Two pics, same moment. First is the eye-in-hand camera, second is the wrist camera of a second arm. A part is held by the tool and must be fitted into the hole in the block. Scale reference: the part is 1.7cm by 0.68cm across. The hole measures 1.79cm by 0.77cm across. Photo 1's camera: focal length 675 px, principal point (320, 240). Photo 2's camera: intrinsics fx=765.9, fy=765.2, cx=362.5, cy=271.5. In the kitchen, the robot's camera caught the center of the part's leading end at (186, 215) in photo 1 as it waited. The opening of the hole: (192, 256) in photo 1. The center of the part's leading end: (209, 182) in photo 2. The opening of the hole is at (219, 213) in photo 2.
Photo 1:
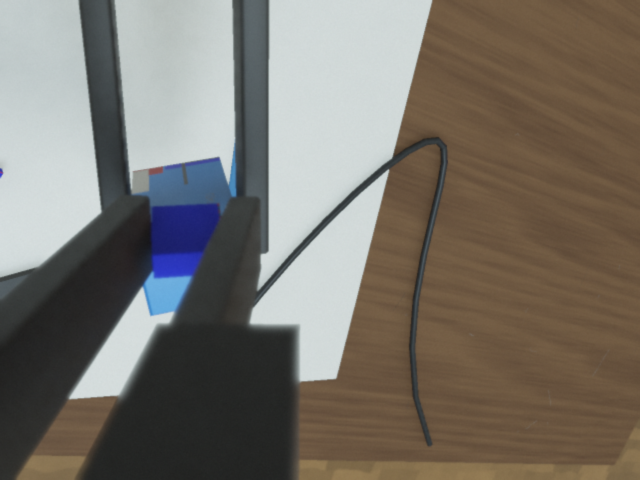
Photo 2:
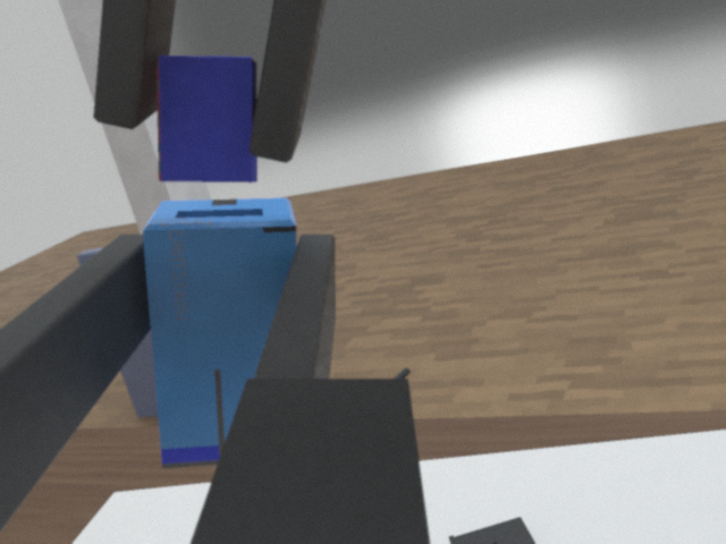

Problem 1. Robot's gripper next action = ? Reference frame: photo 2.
Tilt the part's back end 2 degrees left and 8 degrees to the near side, pivoting on its leading end. Roll it 8 degrees counterclockwise, as seen from its back end. Move the part 2 mm right and 16 mm to the far side. Then slide it straight in.
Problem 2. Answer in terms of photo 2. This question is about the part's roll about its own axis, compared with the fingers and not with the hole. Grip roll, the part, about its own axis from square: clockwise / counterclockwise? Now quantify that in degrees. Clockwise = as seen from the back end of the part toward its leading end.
clockwise, 3 degrees
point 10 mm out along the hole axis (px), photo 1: (194, 272)
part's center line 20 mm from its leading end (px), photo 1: (189, 259)
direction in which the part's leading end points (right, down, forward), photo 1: [-0.20, -0.55, 0.81]
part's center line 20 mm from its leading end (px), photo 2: (207, 71)
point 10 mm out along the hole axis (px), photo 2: (217, 165)
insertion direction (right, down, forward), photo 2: [0.00, 0.96, 0.27]
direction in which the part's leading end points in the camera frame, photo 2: [-0.01, 0.99, 0.13]
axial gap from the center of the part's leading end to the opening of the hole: 9 mm
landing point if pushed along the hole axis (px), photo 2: (211, 230)
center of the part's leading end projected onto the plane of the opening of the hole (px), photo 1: (184, 202)
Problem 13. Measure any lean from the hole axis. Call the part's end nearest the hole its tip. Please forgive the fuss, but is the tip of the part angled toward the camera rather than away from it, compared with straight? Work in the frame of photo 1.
Yes
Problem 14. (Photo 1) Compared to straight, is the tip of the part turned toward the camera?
Yes
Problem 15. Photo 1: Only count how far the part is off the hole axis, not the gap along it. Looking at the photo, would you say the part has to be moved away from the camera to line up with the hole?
Yes
